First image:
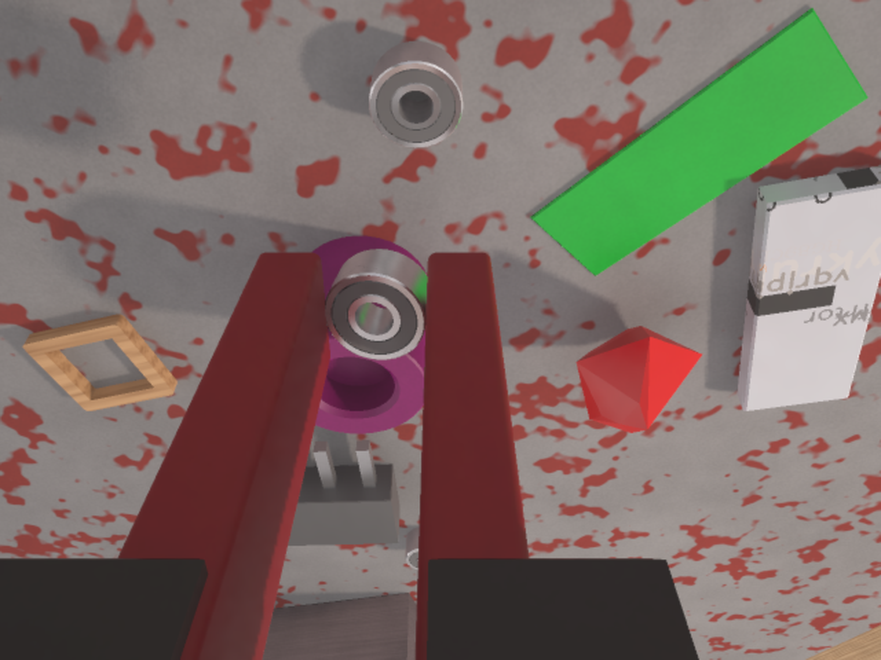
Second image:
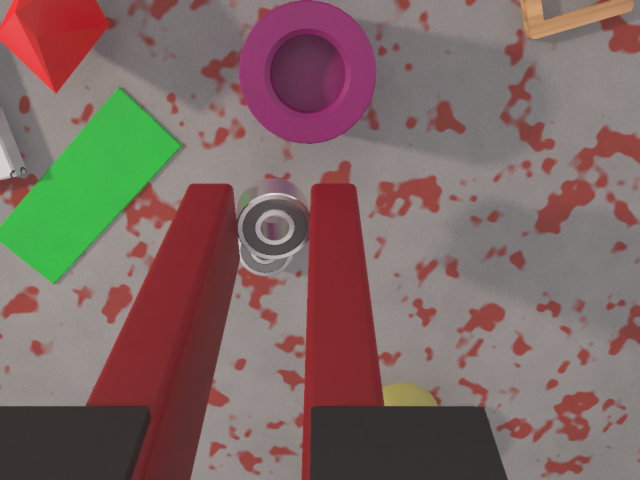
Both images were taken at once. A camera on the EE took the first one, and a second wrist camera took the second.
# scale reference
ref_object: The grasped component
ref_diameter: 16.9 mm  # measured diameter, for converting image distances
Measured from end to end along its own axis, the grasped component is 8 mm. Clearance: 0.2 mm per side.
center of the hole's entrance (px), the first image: (352, 389)
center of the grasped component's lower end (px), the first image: (384, 292)
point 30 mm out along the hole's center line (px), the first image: (338, 518)
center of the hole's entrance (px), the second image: (307, 75)
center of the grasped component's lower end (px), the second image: (272, 211)
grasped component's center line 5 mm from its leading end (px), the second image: (274, 221)
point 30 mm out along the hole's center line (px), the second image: (303, 81)
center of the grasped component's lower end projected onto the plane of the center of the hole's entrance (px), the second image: (274, 206)
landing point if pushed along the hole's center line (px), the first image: (385, 276)

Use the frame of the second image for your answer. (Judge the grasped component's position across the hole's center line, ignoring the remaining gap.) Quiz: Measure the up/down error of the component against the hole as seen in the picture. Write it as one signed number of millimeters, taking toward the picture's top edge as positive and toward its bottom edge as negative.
-30.6 mm

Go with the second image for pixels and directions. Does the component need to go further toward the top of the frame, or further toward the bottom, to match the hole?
Further toward the top

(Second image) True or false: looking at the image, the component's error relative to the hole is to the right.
False

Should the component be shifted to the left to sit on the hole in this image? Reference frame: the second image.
No

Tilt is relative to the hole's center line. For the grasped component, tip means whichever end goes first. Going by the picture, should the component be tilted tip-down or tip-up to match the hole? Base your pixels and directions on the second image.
tip-down

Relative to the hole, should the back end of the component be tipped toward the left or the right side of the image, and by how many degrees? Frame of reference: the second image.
Toward the left side, 8 degrees

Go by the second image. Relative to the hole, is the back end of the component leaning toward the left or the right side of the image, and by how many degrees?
Toward the right side, 8 degrees
